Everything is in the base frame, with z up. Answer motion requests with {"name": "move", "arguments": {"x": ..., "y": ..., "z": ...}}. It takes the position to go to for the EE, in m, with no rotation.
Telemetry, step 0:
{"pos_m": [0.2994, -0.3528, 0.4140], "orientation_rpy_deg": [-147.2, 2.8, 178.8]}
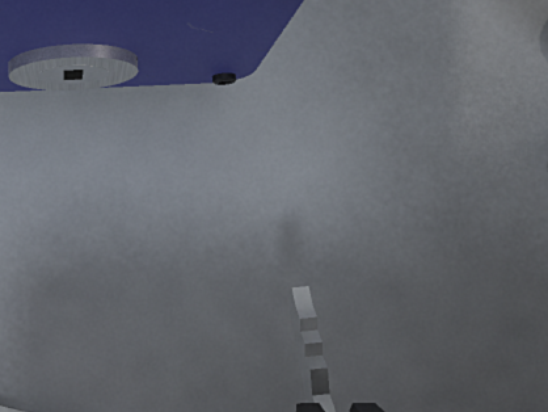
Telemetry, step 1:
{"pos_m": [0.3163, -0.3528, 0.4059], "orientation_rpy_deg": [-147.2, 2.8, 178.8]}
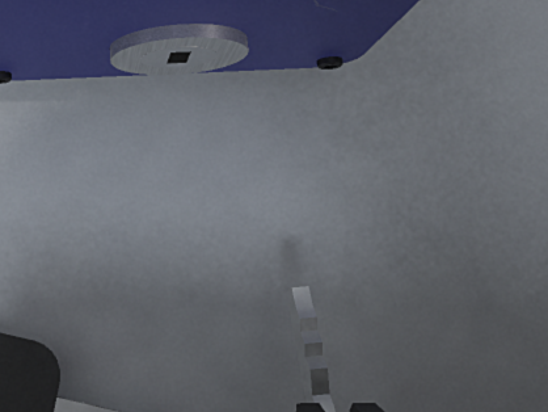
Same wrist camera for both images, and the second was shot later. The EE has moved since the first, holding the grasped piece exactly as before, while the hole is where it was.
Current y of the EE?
-0.3528
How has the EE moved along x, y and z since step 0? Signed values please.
[0.0169, 0.0000, -0.0081]
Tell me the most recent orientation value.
[-147.2, 2.8, 178.8]
